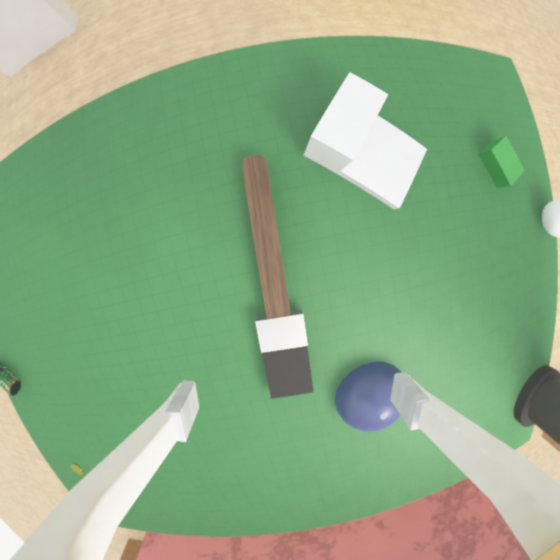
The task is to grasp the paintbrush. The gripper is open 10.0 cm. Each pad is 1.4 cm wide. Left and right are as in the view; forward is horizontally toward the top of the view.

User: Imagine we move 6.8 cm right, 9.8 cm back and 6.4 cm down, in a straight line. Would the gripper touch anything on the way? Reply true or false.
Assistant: false
